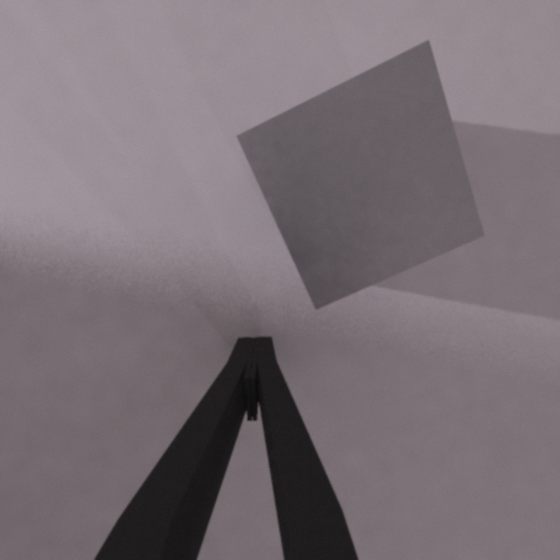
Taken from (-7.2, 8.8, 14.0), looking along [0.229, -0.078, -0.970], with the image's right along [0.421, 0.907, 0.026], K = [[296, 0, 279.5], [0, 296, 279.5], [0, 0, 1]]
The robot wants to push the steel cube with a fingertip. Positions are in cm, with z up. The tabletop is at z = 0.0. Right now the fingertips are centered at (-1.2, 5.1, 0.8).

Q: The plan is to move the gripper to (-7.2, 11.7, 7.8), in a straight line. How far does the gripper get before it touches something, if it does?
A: About 4.2 cm

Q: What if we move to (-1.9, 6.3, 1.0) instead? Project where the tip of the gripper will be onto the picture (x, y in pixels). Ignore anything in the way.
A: (272, 335)
